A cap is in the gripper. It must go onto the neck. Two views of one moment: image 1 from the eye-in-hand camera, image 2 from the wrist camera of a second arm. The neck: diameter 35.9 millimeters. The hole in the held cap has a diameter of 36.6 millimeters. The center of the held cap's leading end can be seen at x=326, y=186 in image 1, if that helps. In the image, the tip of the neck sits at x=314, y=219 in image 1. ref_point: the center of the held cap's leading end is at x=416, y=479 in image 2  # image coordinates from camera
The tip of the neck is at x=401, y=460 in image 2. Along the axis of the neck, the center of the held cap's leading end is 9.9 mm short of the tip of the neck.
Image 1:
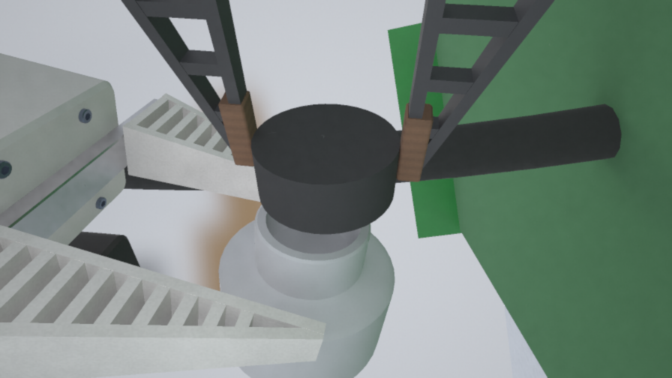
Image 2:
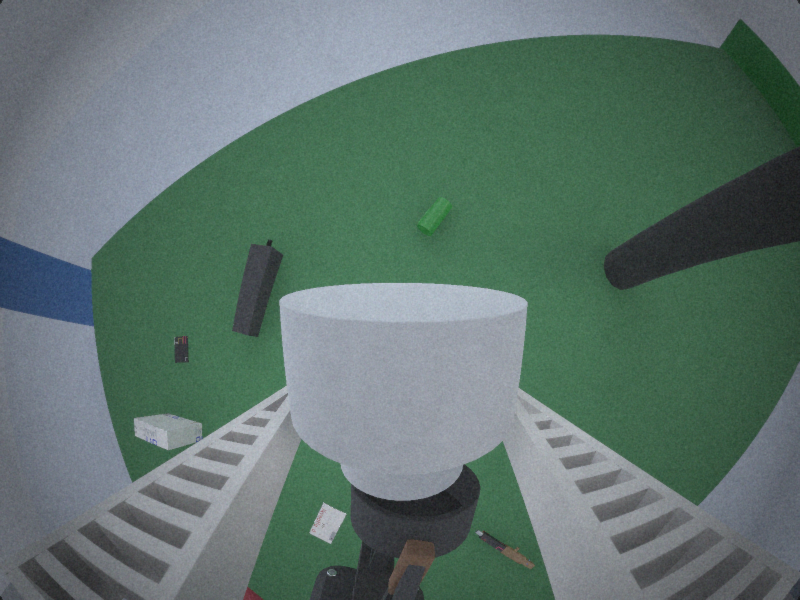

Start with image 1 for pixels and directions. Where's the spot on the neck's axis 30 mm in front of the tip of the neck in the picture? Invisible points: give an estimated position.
x=323, y=133
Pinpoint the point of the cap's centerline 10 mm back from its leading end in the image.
x=326, y=159
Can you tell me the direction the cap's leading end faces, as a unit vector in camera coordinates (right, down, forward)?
[0.00, 0.77, 0.64]
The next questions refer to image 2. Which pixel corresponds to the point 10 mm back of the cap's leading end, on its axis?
x=413, y=502
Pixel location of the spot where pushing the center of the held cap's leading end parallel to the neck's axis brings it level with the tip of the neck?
x=417, y=455
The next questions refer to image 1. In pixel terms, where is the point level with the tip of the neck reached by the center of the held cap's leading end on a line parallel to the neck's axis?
x=323, y=211
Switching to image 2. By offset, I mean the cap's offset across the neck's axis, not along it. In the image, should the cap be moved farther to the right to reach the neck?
No
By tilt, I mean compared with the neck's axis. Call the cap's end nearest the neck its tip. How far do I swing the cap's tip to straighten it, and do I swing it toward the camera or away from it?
6°, toward the camera
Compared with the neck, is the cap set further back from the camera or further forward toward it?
Further back
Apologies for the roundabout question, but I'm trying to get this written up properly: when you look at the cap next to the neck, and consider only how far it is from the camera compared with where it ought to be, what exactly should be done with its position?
Move it closer to the camera
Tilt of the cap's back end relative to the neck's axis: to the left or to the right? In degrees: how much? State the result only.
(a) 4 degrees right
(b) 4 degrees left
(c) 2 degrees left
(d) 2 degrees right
b
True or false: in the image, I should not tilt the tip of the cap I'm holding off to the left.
False
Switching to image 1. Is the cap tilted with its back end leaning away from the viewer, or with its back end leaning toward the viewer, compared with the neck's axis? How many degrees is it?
Toward, 4 degrees
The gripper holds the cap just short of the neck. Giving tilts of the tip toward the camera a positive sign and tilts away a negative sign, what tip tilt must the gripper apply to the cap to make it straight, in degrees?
+4°
